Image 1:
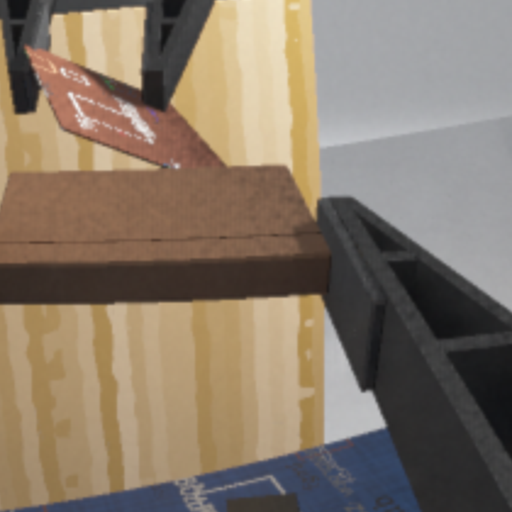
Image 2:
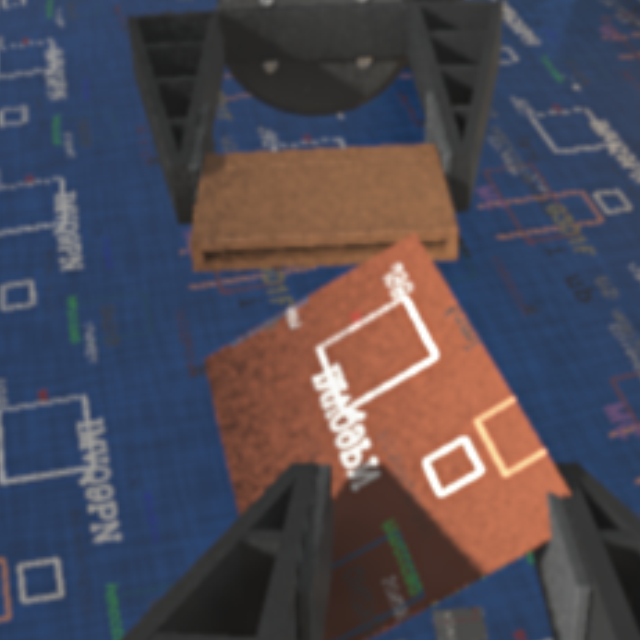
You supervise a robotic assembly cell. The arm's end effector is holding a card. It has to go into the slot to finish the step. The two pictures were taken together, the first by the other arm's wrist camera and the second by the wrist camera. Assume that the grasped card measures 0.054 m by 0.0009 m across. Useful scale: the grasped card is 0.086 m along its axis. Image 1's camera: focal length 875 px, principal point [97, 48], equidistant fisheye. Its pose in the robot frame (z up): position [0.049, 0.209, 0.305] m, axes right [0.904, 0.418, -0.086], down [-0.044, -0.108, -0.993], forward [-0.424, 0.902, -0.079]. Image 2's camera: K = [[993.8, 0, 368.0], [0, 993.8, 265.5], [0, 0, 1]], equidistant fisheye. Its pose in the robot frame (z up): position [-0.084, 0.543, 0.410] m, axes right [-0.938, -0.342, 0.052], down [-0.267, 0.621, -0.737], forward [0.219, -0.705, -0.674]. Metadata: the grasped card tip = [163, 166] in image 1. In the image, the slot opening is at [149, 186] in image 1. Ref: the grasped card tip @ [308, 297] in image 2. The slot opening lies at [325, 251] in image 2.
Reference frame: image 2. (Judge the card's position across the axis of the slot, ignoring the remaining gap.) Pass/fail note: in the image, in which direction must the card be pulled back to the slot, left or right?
Right
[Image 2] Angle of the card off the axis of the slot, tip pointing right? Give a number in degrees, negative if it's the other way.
-12
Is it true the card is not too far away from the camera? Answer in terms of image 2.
No
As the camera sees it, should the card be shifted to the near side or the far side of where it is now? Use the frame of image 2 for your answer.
the near side
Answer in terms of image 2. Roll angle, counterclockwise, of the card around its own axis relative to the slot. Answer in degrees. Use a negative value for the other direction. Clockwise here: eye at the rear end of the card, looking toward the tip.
27
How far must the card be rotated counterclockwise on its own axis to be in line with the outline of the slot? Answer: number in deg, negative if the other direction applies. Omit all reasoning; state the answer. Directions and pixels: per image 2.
-27
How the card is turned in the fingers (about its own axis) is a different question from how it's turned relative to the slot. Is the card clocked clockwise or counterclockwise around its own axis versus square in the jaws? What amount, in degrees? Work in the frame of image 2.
27° counterclockwise
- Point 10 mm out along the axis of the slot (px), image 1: [147, 169]
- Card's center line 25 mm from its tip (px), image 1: [139, 132]
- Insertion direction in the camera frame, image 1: [-0.02, 0.24, -0.97]
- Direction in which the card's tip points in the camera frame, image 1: [0.19, 0.24, -0.95]
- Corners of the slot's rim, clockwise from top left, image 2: [202, 251], [447, 239], [446, 251], [203, 262]
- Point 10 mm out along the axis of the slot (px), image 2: [326, 275]
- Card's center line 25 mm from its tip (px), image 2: [335, 367]
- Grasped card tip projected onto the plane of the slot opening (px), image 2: [307, 258]
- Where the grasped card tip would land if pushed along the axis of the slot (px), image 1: [167, 192]
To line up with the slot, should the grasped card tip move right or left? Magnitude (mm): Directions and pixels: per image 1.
4 mm left
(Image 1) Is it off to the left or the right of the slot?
right
